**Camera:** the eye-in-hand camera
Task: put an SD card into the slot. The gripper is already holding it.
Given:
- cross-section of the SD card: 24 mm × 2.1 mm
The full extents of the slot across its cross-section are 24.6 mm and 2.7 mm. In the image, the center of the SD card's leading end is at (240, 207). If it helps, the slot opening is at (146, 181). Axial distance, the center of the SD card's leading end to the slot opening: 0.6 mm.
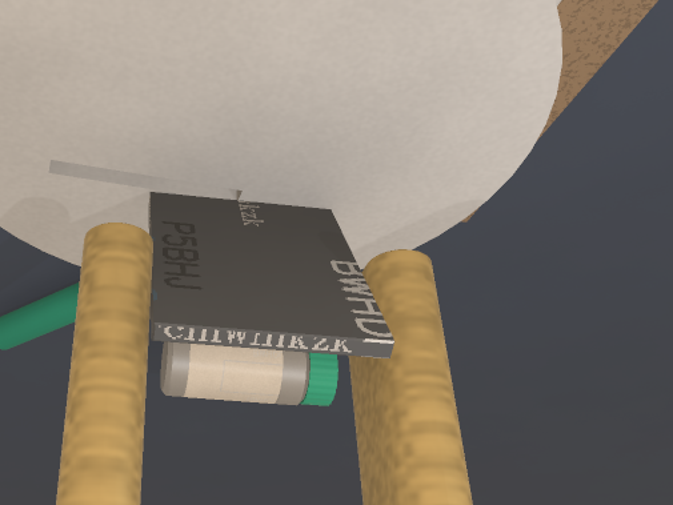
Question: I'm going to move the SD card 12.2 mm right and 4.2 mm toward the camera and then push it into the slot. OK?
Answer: No. That move goes the wrong way. Swing the SD card's rear end 4° left and 29° away from the camera, pivoting on its leading end. Roll it 5° clockwise, as seen from its rear end. Shift the SD card 12.2 mm left and 4.2 mm toward the camera. Then guide it straight in.
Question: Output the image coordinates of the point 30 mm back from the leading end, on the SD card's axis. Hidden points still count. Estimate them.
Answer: (272, 330)
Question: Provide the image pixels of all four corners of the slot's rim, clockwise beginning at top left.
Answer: (50, 159), (242, 190), (236, 202), (48, 172)
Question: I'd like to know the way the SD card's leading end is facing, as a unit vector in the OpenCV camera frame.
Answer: [-0.07, -0.45, 0.89]
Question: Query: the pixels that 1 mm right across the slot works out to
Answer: 7.9
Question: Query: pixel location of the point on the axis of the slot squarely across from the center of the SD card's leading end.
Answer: (146, 185)
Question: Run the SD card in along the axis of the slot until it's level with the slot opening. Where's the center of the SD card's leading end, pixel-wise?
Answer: (240, 203)
